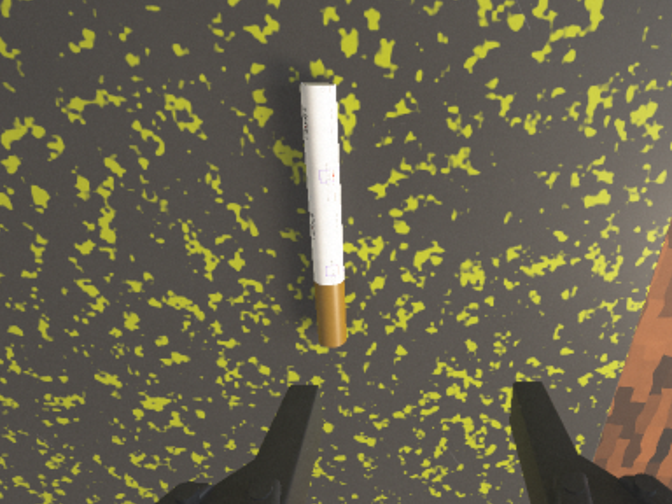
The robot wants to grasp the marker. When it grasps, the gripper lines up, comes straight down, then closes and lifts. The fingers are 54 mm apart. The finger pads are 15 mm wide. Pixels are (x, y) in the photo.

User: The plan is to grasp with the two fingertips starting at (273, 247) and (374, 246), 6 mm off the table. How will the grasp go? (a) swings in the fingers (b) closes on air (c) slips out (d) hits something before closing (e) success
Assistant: e
